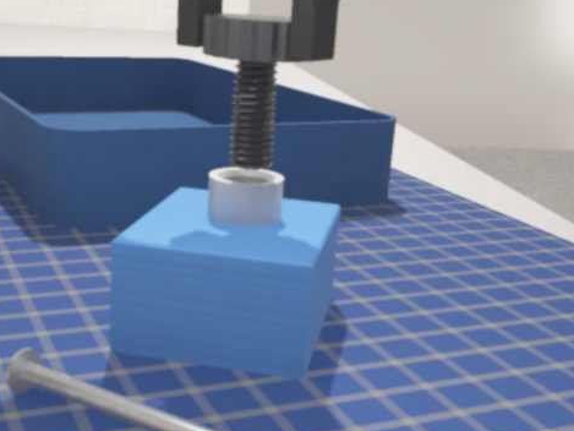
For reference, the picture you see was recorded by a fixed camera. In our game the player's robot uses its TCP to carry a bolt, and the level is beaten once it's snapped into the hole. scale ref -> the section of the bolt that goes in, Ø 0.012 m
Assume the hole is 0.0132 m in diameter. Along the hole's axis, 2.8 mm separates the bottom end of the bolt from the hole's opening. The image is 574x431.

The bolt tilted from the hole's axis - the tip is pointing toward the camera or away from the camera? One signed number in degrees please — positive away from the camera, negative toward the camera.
0

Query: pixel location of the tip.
(250, 165)

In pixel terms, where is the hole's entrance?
(246, 176)

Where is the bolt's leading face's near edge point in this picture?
(250, 170)

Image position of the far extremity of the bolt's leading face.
(250, 161)

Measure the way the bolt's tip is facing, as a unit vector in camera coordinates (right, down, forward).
[-0.06, 0.95, 0.31]

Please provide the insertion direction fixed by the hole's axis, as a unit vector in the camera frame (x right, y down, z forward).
[-0.06, 0.95, 0.31]

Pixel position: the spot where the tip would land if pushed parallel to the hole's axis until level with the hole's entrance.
(249, 175)
